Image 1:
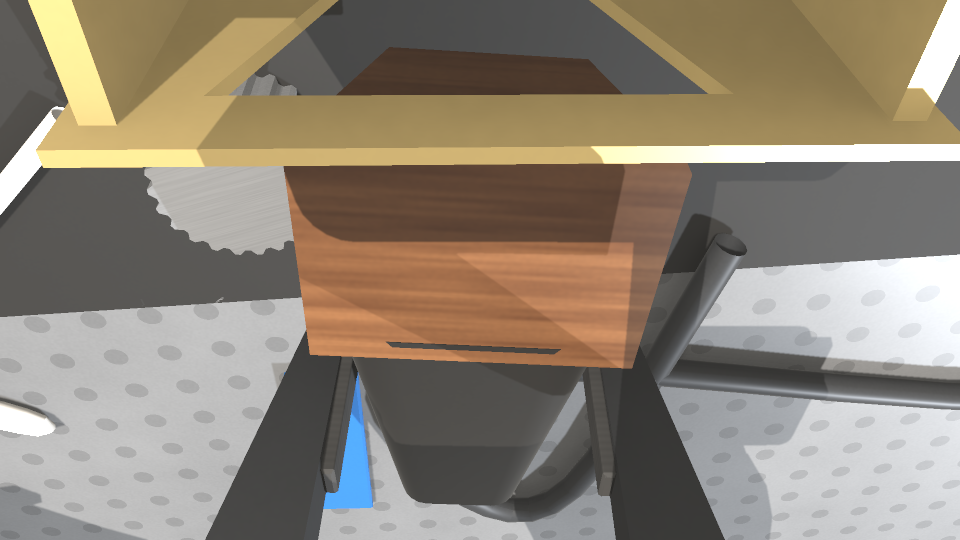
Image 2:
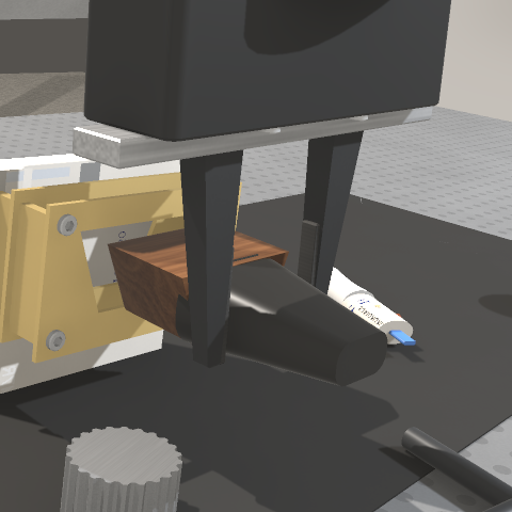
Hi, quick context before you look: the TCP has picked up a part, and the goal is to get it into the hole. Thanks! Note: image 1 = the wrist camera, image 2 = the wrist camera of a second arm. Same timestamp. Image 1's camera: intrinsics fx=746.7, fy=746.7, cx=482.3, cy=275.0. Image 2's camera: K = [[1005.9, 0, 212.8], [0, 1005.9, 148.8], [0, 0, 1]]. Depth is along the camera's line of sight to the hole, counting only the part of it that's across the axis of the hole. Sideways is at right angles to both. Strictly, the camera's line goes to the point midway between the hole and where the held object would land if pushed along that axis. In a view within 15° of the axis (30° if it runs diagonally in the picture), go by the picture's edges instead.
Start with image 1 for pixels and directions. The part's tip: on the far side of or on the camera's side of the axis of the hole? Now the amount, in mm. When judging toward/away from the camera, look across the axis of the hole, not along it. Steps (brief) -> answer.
Image 1: tip at (489, 95), hole at (468, 46)
Image 2: tip at (157, 265), hole at (139, 263)
Let g be the gap along the axis, d the offset away from image 1's camera, and s the offset to the right in image 1
s ≈ 2.3 mm
In image 1 it looks 4.8 mm out along the axis: 0.9 g - 0.44 d + 0.01 s = 4.8
In image 2 it looks -1.5 mm across the axis (down is positive): 0.88 d - 0.47 s = -1.5
Solving: g = 5.1 mm, d = -0.5 mm
Answer: 0.5 mm to the camera's side
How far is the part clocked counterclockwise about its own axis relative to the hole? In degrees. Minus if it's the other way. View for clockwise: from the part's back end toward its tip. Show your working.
Across its tip, its midline runs from (317, 85) to (659, 105)
Matched to the hole, that would run from (315, 89) to (657, 101)
So it's rolled about 3° counterclockwise
Answer: 3
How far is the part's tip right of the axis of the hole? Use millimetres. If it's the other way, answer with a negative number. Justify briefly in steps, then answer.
Tip at (489, 95), hole at (468, 46)
Gap along the axis ≈ 5.1 mm
Pushed straight in, it lands at (491, 49)
Its miss has a component of 22.7 px right
Scale that way ≈ 10.06 px/mm
Offset = 22.7 / 10.06 = 2.3 mm
Answer: 2.3
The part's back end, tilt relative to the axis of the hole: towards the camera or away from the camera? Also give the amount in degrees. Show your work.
Tip at (489, 95)
50 mm back along its center line: (466, 394)
If it were straight, that would be at (480, 393)
The difference has a component of 1.6 px towards the camera
At about 5.36 px/mm, that's 1.6 / 5.36 = 0.3 mm
Its back end leans asin(0.3 / 50) = 0° that way
Answer: 0°
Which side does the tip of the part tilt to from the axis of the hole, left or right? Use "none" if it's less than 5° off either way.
none
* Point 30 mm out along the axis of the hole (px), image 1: (466, 268)
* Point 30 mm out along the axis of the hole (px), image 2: (216, 297)
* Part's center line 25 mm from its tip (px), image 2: (219, 294)
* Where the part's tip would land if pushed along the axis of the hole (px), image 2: (145, 260)
